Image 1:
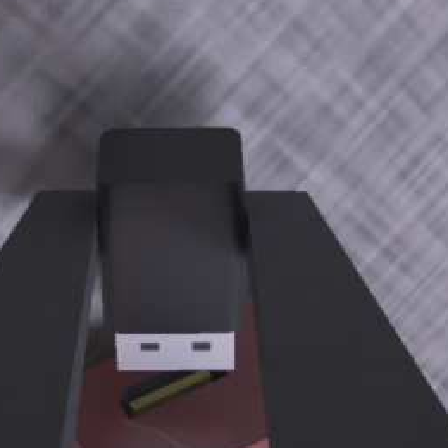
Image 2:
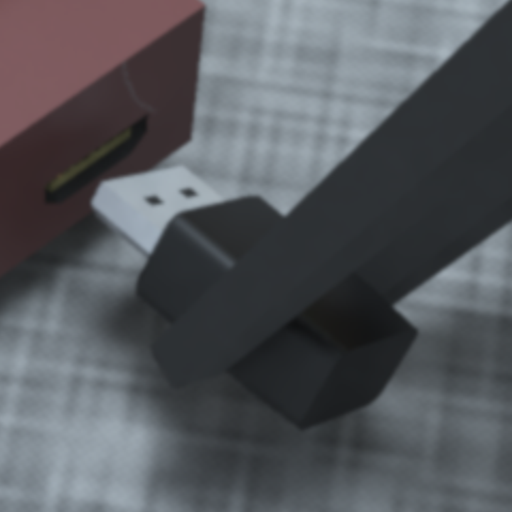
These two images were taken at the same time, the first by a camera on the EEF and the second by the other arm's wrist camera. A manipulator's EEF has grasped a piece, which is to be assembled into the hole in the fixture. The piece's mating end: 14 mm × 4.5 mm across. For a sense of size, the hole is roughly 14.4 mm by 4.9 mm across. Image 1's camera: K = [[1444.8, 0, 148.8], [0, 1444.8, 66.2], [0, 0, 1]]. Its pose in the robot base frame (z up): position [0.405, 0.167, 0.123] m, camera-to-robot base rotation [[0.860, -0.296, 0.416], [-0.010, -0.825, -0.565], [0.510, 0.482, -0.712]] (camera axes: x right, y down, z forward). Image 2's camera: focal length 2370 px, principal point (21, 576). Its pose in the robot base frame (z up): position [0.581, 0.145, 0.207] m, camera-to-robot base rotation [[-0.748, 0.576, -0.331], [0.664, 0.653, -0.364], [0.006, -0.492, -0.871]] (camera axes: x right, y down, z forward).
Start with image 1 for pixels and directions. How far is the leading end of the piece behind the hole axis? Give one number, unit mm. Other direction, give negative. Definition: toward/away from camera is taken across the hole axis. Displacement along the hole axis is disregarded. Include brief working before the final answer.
Image 1: leading end at (176, 357), hole at (170, 384)
Image 2: leading end at (132, 190), hole at (96, 164)
Let g be the gap along the axis, d the offset away from image 1's camera, and s the offset to the right in image 1
s ≈ 0.7 mm
In image 1 it looks 3.2 mm out along the axis: 0.68 g + 0.73 d = 3.2
In image 2 it looks -0.4 mm across the axis (down is positive): 0.88 d + 0.48 s = -0.4
Solving: g = 5.6 mm, d = -0.8 mm
So: -0.8
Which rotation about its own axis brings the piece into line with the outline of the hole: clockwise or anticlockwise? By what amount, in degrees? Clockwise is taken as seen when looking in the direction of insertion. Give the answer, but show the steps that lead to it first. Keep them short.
Across its leading end, its midline runs from (118, 358) to (233, 357)
Matched to the hole, that would run from (126, 380) to (224, 335)
So it's rolled about 32° clockwise
So: anticlockwise, 32°
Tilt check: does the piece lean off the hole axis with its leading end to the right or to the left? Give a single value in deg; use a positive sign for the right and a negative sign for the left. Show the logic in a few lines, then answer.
Leading end at (176, 357)
30 mm back along its center line: (170, 166)
If it were straight, that would be at (176, 163)
The difference has a component of 5.9 px to the left
At about 9.09 px/mm, that's 5.9 / 9.09 = 0.6 mm
Its rear end leans asin(0.6 / 30) = 1° that way, so its leading end points to the right
So: 1
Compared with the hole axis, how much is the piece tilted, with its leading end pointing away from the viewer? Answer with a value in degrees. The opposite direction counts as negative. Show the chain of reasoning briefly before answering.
Leading end at (176, 357)
30 mm back along its center line: (170, 166)
If it were straight, that would be at (176, 163)
The difference has a component of 2.2 px toward the viewer
At about 5.65 px/mm, that's 2.2 / 5.65 = 0.4 mm
Its rear end leans asin(0.4 / 30) = 1° that way, so its leading end points away from the viewer
So: 1
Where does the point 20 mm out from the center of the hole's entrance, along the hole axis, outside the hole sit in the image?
(170, 264)
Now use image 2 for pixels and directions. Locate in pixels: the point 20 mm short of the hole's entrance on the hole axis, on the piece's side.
(231, 282)
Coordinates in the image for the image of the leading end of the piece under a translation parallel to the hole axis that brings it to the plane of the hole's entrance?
(95, 158)
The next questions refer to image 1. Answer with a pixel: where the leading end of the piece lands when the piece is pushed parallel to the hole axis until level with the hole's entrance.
(176, 389)
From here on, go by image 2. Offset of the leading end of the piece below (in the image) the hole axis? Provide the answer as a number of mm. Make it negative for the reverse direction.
-0.4
